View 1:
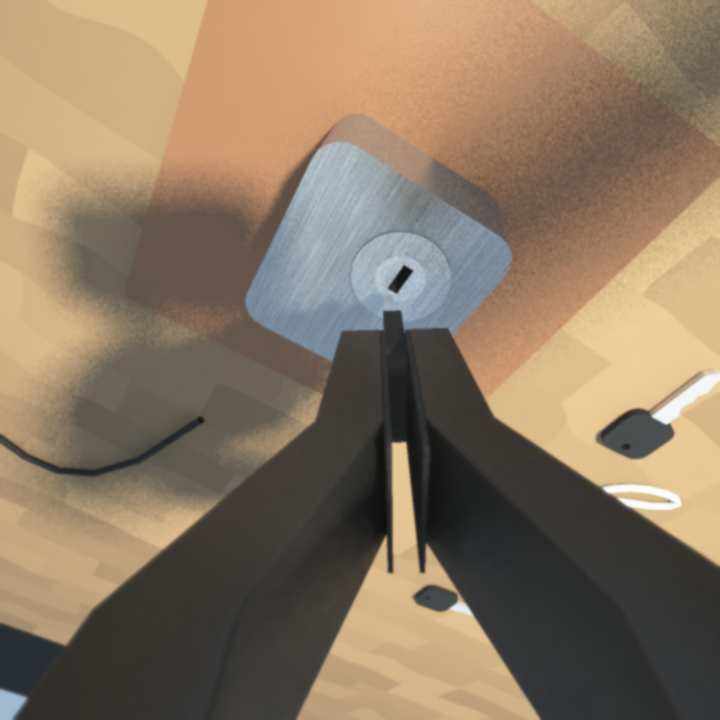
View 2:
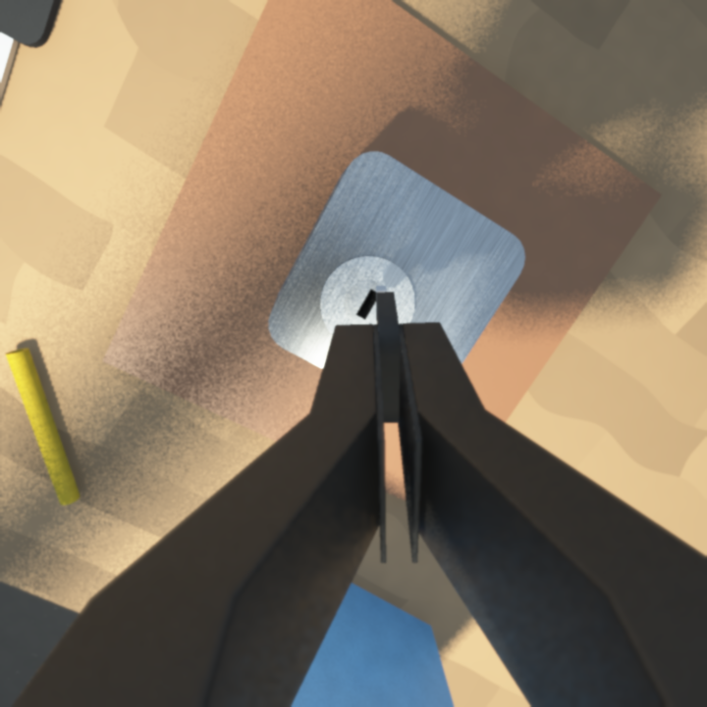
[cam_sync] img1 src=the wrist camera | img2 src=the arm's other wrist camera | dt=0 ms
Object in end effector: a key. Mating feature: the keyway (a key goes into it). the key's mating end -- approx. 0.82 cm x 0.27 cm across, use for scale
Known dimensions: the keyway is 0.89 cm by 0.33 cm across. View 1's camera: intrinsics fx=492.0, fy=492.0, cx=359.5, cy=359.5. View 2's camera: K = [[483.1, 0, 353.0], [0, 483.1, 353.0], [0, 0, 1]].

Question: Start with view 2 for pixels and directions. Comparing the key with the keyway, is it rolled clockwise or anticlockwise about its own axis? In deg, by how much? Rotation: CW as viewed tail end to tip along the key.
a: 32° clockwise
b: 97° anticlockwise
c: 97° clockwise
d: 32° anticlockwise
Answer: d
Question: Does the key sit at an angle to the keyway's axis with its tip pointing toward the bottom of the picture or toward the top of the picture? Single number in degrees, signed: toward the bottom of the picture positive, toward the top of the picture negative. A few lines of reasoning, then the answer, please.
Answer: Tip at (380, 289)
50 mm back along its center line: (389, 381)
If it were straight, that would be at (419, 334)
The difference has a component of 47.8 px toward the bottom of the picture
At about 5.21 px/mm, that's 47.8 / 5.21 = 9.2 mm
Its tail end leans asin(9.2 / 50) = 11° that way, so its tip points toward the top of the picture
Answer: -11
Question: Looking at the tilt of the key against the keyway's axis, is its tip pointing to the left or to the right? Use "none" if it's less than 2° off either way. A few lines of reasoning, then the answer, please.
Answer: Tip at (380, 289)
50 mm back along its center line: (389, 381)
If it were straight, that would be at (419, 334)
The difference has a component of 27.4 px to the left
At about 5.38 px/mm, that's 27.4 / 5.38 = 5.1 mm
Its tail end leans asin(5.1 / 50) = 6° that way, so its tip points to the right
Answer: Right
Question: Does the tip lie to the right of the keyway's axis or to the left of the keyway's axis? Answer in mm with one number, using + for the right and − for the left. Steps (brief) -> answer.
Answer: Tip at (380, 289), keyway at (368, 304)
Gap along the axis ≈ 5.5 mm
Pushed straight in, it lands at (378, 286)
Its miss has a component of 9.9 px to the right
Scale that way ≈ 3.41 px/mm
Offset = 9.9 / 3.41 = 2.9 mm
Answer: 2.9
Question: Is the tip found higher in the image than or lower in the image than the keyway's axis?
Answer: Higher
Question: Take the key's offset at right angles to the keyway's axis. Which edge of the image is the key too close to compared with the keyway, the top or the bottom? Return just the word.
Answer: top
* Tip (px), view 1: (387, 305)
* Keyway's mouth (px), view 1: (400, 279)
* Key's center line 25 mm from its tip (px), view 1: (391, 343)
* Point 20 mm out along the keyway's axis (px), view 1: (395, 318)
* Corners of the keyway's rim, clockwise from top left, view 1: (403, 264), (414, 270), (396, 294), (386, 288)
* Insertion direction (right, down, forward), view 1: [0.12, -0.61, 0.78]
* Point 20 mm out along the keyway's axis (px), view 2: (377, 319)
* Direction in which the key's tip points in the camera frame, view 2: [0.02, -0.46, 0.89]
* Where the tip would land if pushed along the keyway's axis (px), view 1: (389, 295)
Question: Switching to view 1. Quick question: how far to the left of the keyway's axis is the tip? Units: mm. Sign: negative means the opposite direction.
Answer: 2.5
